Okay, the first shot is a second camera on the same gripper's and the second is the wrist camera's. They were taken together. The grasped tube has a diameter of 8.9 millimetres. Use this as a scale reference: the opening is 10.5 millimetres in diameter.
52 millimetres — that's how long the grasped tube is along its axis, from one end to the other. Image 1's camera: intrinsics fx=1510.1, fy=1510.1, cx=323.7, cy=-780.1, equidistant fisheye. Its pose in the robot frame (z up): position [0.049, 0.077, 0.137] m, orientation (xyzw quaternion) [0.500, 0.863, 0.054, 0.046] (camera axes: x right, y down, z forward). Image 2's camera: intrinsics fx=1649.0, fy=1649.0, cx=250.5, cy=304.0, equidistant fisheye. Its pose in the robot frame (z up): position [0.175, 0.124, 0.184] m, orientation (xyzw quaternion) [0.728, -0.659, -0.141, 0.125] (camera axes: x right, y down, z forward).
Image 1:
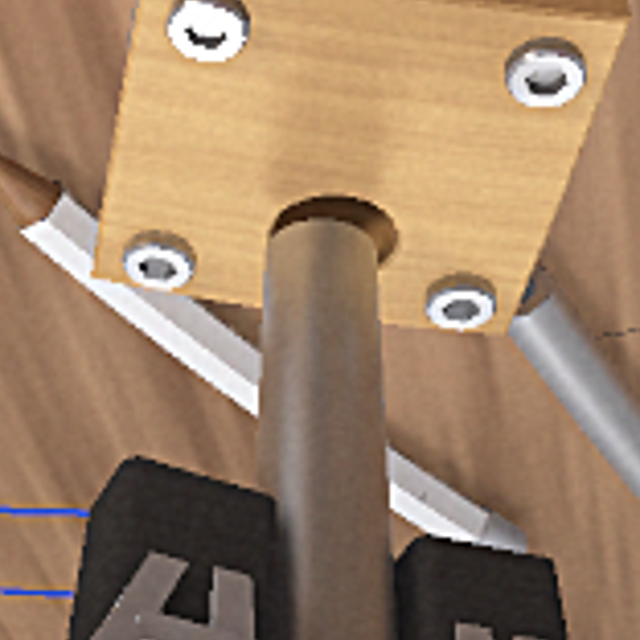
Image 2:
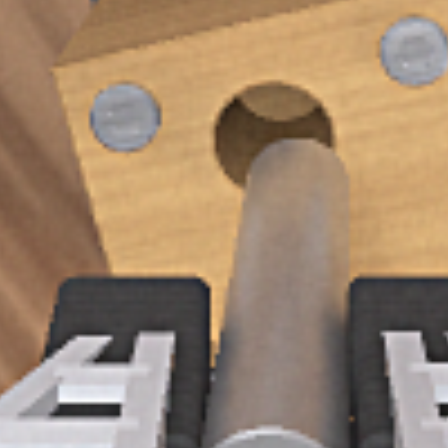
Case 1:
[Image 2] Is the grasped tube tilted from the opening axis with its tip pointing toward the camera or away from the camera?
Toward
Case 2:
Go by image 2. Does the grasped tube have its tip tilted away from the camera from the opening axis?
No
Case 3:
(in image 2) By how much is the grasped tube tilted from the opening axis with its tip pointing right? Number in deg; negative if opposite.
+1
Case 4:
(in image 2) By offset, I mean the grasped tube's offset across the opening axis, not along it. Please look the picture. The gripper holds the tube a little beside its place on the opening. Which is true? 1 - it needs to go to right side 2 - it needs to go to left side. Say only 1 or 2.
2
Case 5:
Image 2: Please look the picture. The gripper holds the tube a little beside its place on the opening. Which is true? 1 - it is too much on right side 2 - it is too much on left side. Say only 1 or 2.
1
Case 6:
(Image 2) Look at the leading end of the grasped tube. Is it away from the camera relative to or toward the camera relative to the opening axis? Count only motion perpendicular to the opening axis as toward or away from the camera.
Away
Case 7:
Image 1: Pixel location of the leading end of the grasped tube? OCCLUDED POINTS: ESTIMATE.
(320, 256)
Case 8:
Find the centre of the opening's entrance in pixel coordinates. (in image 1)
(334, 239)
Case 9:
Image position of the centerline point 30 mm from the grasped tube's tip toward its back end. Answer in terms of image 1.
(322, 551)
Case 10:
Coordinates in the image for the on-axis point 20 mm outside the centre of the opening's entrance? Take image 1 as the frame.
(328, 420)
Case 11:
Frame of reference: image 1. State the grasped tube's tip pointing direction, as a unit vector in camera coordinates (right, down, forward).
[-0.01, -0.10, 0.99]
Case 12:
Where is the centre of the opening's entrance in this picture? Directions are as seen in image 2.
(273, 142)
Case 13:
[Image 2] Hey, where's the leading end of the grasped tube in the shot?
(297, 187)
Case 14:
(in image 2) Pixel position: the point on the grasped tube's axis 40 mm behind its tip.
(279, 404)
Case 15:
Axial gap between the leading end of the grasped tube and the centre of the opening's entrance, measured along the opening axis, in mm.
5.1 mm
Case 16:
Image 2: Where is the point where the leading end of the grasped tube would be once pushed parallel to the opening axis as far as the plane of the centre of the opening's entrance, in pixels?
(298, 170)
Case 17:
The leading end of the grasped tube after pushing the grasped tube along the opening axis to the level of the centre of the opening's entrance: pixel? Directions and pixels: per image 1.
(322, 214)
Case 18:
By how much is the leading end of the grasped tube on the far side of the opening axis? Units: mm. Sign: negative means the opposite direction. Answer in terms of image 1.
-3.2
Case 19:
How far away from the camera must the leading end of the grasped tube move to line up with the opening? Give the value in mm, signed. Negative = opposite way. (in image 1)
+3.2
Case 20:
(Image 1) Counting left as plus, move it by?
-1.0 mm
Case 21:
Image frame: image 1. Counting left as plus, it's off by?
1.0 mm
